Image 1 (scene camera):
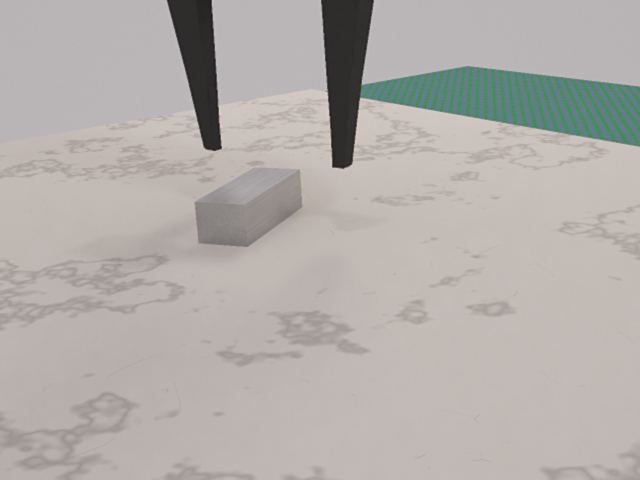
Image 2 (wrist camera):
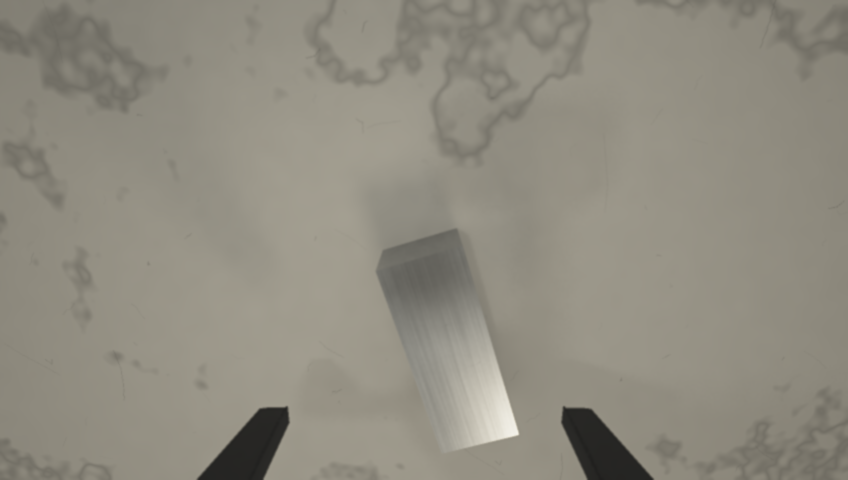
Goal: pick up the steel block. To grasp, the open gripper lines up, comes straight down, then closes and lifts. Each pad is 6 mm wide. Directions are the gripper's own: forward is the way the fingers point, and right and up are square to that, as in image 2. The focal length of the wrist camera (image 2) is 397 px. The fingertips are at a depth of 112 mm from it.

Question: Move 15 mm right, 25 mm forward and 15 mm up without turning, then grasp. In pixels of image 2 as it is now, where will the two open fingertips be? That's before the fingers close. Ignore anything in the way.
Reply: (354, 324) and (585, 324)

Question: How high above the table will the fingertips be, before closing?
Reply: 8 mm

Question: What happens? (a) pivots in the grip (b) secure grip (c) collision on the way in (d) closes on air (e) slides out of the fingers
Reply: b
